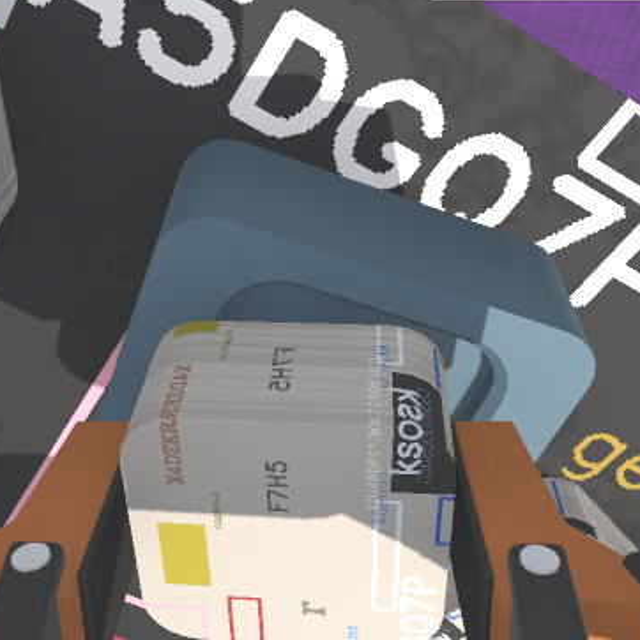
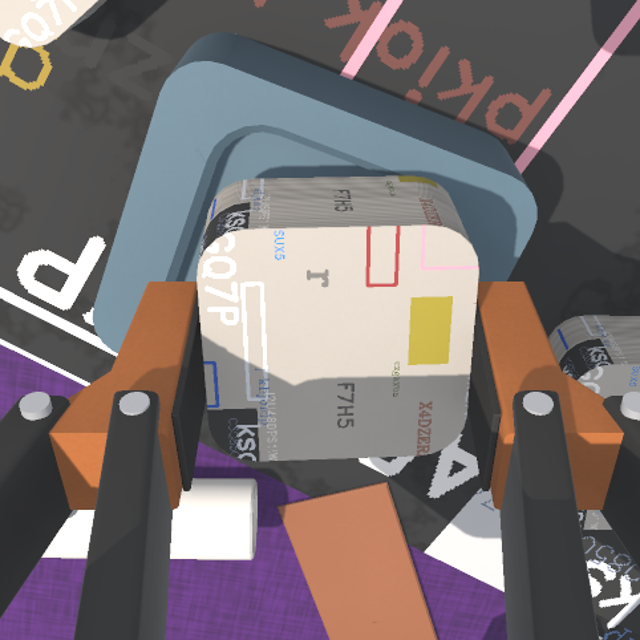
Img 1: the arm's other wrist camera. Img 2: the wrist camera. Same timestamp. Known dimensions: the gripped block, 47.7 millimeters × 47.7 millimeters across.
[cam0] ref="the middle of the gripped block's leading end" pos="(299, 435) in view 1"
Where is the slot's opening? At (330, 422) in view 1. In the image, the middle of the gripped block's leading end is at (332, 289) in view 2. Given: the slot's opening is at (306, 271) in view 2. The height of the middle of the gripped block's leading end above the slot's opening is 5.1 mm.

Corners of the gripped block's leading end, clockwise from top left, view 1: (149, 318), (448, 326), (431, 537), (176, 525)
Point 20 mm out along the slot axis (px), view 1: (330, 510)
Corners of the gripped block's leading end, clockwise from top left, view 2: (204, 179), (458, 174), (443, 385), (219, 392)
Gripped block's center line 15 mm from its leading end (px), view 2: (336, 327)
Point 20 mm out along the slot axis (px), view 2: (303, 317)
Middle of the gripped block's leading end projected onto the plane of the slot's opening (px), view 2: (332, 278)
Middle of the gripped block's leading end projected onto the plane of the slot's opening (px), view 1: (300, 414)
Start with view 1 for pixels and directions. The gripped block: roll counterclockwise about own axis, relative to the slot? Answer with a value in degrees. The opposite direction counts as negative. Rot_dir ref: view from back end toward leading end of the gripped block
22
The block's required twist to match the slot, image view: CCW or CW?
CW
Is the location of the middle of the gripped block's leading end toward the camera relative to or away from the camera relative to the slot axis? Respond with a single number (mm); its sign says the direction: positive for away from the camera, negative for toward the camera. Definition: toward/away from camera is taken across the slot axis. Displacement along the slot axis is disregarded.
-1.6
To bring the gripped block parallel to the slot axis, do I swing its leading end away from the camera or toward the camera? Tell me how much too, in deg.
1° toward
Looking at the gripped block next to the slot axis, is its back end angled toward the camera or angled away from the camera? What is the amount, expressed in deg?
1° toward
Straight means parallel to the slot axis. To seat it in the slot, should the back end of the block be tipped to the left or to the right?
right
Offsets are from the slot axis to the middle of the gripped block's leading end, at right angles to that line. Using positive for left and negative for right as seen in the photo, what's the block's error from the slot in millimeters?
+5.3 mm
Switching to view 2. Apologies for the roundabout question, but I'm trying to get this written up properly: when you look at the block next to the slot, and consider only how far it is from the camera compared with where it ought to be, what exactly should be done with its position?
Move it closer to the camera
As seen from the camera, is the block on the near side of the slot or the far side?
far
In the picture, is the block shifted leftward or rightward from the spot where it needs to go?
It's shifted rightward.
